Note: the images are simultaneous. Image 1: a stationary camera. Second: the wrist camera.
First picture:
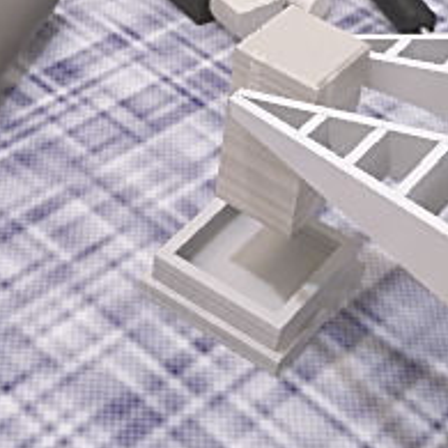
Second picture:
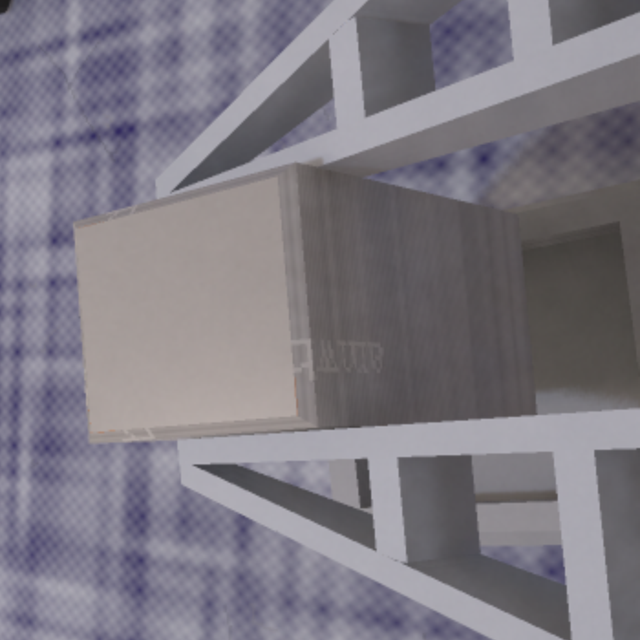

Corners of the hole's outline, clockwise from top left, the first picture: [173, 253], [243, 188], [341, 243], [275, 314]
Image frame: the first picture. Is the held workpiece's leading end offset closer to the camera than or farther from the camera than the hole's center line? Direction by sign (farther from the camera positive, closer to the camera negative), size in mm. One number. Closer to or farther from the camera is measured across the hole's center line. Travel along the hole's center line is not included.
4.0
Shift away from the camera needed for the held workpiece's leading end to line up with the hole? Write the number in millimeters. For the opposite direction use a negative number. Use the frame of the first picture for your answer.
-4.0
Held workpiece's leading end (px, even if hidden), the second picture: [418, 332]
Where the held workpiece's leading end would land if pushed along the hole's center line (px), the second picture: [472, 335]
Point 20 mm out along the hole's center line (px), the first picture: [270, 182]
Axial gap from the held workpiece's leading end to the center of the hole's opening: 12.5 mm
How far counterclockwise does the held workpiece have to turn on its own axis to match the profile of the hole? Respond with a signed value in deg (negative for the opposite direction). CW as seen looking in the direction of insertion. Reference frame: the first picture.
1.4
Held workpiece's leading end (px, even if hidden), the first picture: [276, 196]
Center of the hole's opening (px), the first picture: [258, 248]
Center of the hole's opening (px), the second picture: [478, 377]
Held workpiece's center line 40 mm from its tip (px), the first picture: [303, 50]
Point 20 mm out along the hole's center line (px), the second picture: [390, 374]
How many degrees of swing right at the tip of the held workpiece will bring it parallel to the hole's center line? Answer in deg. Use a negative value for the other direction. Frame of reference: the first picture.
0.0
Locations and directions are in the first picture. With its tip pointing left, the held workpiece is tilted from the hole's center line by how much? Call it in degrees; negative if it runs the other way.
0.0
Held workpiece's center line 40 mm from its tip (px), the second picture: [190, 315]
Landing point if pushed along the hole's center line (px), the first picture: [269, 237]
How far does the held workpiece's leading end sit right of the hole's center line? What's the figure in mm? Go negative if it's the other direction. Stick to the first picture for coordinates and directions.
1.8
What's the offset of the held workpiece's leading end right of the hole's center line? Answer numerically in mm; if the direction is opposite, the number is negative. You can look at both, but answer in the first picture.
1.8
